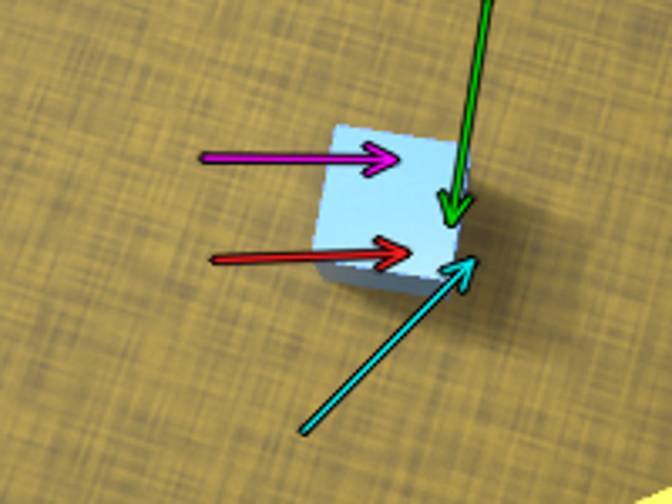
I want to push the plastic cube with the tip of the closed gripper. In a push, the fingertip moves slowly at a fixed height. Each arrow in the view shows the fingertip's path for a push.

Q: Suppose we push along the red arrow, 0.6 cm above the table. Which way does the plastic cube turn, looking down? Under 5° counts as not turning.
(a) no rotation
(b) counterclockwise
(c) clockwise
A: b
